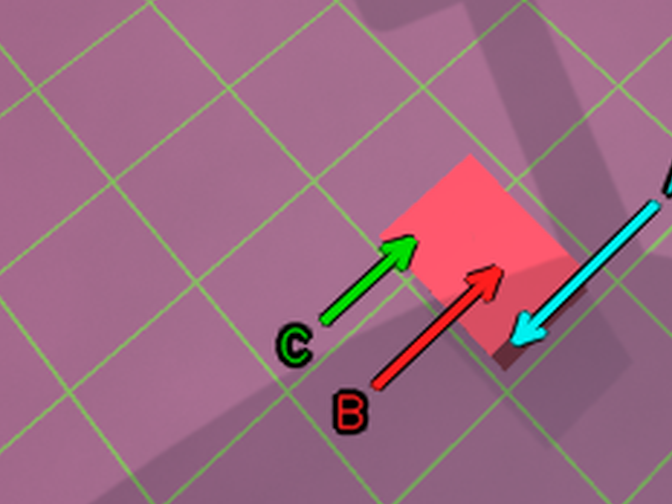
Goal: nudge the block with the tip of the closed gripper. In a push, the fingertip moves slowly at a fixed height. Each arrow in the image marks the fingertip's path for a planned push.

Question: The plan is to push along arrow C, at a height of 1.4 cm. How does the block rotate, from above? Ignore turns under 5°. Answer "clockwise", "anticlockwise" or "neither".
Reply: clockwise
